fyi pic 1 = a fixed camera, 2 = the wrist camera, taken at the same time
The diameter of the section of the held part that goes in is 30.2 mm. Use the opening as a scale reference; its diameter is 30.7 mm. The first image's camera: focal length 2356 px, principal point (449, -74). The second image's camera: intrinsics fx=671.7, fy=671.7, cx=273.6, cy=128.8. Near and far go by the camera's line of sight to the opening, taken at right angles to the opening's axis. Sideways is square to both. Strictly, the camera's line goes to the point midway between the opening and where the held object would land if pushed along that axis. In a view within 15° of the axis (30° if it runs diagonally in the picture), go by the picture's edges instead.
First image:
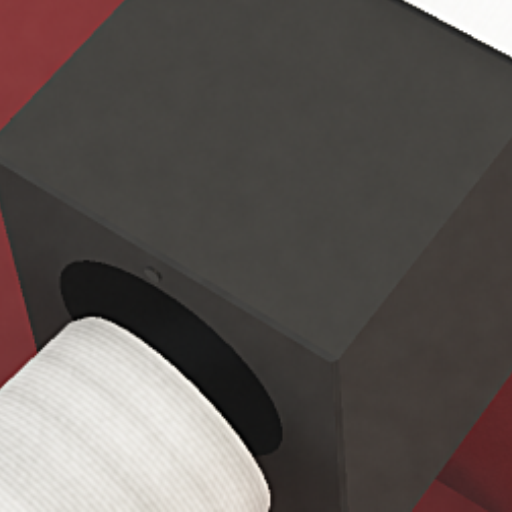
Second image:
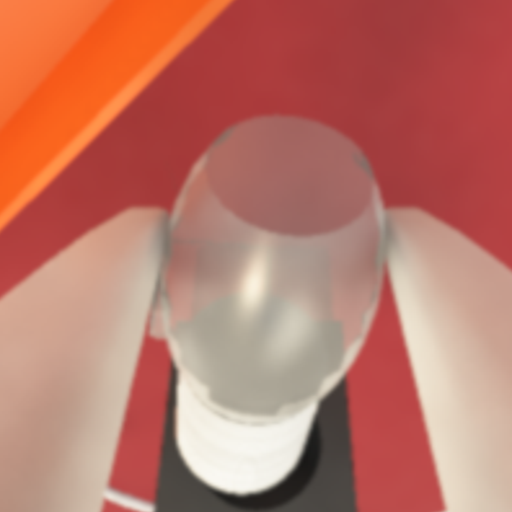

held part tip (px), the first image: (173, 415)
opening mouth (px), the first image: (169, 359)
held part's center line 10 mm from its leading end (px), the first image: (108, 481)
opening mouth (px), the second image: (257, 440)
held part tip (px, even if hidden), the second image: (240, 427)
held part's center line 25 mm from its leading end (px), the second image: (251, 372)
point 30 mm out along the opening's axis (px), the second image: (255, 382)
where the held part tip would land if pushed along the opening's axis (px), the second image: (241, 434)
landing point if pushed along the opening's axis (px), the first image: (199, 384)
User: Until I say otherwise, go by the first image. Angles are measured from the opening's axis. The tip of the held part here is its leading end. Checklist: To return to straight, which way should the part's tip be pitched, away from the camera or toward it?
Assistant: The tip should be pitched 5° away from the camera.
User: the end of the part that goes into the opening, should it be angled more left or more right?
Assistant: left
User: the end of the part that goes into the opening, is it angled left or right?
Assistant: right
